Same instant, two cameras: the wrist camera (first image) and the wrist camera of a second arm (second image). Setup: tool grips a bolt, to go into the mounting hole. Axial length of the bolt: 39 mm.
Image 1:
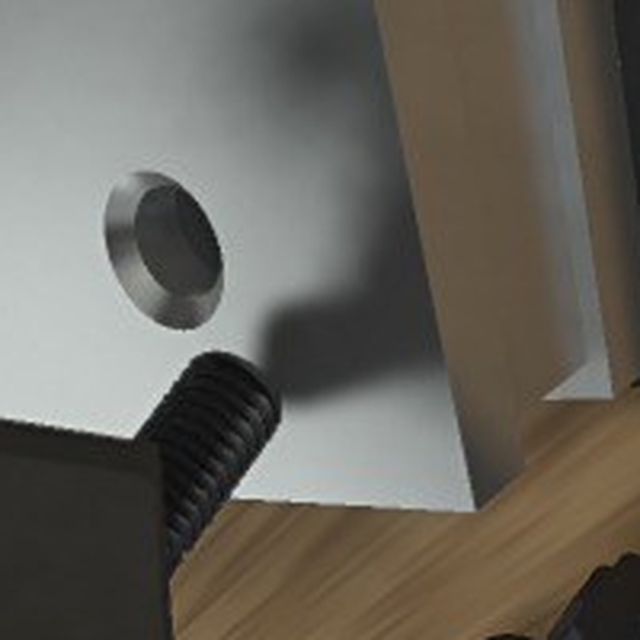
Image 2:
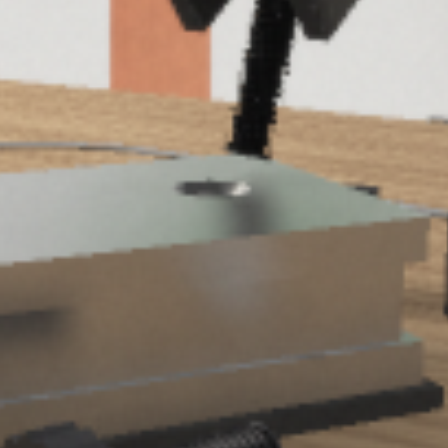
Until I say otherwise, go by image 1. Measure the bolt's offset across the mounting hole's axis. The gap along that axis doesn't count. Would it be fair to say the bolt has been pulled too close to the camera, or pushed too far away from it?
pulled
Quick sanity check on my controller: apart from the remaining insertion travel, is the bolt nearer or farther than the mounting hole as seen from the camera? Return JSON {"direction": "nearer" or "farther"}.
{"direction": "nearer"}
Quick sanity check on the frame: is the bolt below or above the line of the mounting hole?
Below
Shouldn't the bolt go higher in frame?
Yes
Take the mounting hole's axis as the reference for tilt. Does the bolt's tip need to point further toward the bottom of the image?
Yes
